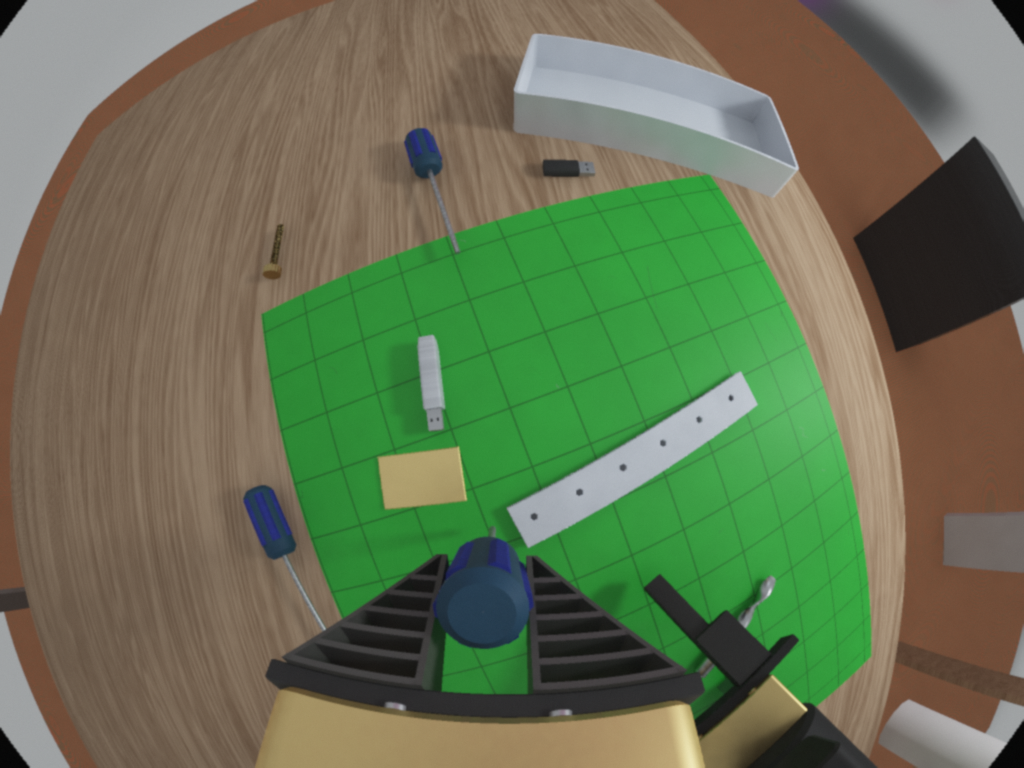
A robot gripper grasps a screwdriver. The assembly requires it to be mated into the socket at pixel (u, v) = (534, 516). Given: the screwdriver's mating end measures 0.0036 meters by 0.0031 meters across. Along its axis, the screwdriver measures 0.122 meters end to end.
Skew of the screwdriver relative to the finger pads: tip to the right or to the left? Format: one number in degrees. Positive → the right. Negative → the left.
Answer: -1.3

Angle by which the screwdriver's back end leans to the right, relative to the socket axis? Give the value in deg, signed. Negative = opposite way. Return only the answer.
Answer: 1.3

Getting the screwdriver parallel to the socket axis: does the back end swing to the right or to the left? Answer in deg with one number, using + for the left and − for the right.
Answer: 1.3

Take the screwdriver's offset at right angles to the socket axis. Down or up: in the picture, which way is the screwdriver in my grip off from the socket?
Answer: down

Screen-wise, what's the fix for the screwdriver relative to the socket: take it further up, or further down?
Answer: Take it further up on the screen.

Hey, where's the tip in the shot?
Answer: [492, 528]

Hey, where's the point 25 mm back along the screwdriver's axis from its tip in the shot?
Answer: [491, 537]

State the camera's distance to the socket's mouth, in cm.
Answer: 21.2 cm

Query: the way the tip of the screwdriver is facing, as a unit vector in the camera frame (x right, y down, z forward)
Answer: [-0.02, 0.22, 0.98]

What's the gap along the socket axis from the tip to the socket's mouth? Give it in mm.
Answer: Can't tell exactly from nearly end-on: roughly 0 to 13 mm. A look from the side would help.

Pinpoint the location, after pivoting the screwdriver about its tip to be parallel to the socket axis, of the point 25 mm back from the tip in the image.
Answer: [490, 537]

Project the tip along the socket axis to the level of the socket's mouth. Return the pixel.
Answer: [493, 526]
